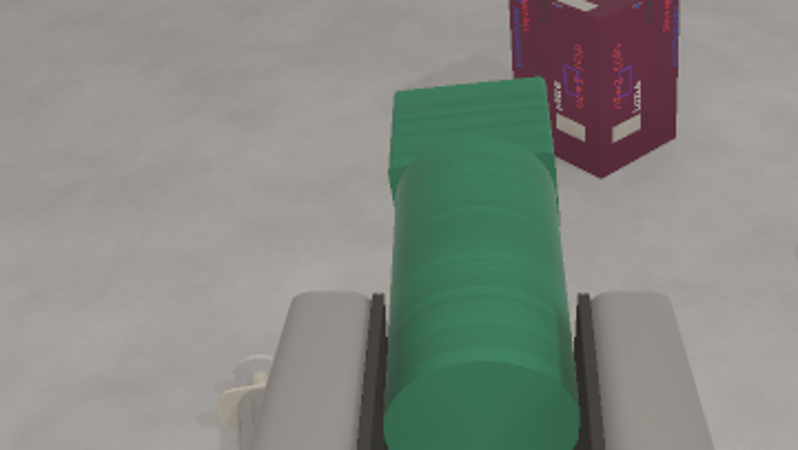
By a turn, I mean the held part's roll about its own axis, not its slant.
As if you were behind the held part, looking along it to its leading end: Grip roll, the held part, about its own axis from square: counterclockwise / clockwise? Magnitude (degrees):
counterclockwise, 6.0°
